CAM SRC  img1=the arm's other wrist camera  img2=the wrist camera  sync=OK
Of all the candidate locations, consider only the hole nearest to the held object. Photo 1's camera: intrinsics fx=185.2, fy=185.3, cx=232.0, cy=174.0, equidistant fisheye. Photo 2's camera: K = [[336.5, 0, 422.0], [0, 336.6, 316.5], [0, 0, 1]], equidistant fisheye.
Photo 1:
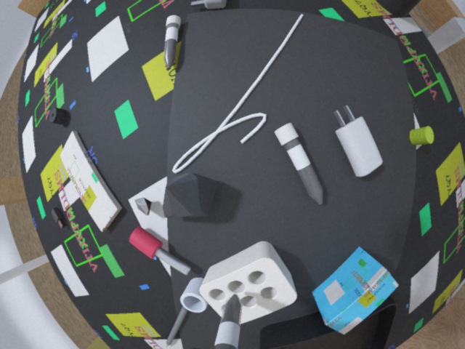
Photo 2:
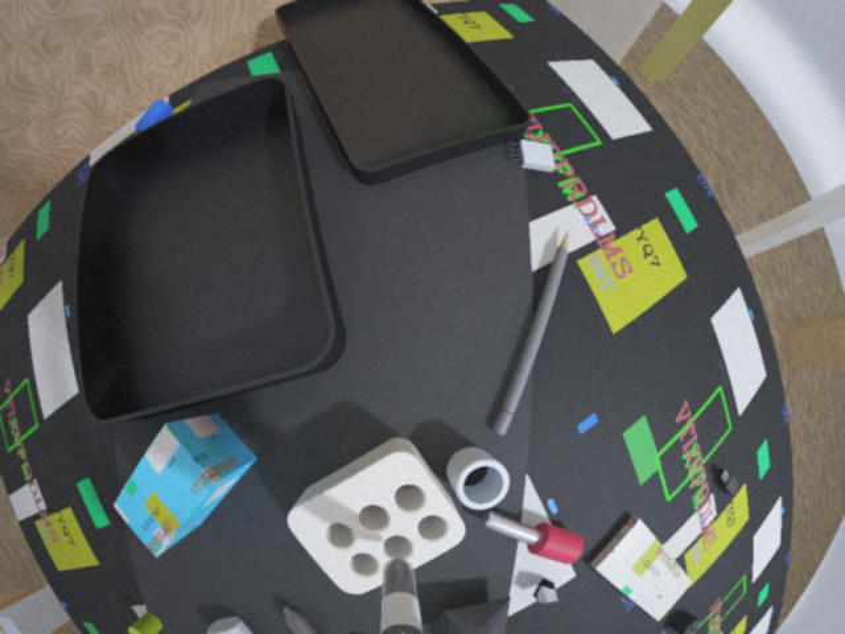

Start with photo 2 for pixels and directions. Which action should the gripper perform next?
It's lined up and straight, so guide it straight in.
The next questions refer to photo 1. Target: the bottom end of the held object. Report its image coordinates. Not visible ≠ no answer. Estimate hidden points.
(235,294)
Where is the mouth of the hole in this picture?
(236,287)
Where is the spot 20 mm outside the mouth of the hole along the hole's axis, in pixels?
(234,302)
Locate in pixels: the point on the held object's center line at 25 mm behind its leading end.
(231,315)
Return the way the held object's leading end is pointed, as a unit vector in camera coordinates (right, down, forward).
[0.11, -0.04, 0.99]
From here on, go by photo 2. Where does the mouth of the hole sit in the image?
(397,548)
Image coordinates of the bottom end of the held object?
(397,557)
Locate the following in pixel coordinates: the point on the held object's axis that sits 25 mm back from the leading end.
(399,587)
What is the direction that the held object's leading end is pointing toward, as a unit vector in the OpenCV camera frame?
[-0.09, 0.16, 0.98]
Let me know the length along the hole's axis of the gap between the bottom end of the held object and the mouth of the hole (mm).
9.6
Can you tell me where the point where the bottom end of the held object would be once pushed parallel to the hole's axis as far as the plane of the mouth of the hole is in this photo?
(397,547)
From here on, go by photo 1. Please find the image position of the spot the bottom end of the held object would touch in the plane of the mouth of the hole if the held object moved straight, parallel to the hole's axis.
(236,288)
